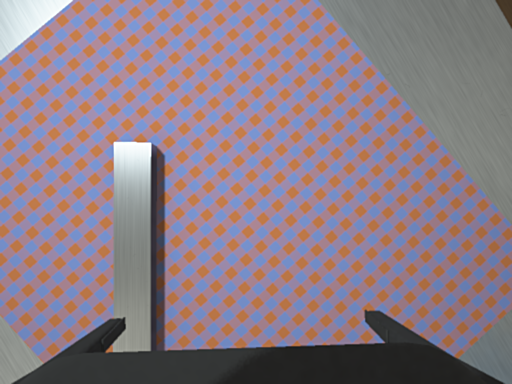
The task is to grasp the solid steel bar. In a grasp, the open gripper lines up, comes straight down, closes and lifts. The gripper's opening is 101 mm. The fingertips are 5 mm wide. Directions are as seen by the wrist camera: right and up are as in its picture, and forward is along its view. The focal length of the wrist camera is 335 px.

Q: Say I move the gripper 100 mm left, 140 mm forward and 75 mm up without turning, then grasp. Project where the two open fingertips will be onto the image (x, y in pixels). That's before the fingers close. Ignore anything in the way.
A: (70, 168) and (192, 166)

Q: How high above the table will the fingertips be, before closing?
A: 12 mm

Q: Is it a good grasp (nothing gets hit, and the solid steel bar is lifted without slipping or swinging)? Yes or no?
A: No

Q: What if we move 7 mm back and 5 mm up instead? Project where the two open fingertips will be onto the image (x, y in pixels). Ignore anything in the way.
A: (118, 318) and (370, 310)

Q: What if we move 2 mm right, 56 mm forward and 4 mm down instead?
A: (166, 292) and (337, 287)
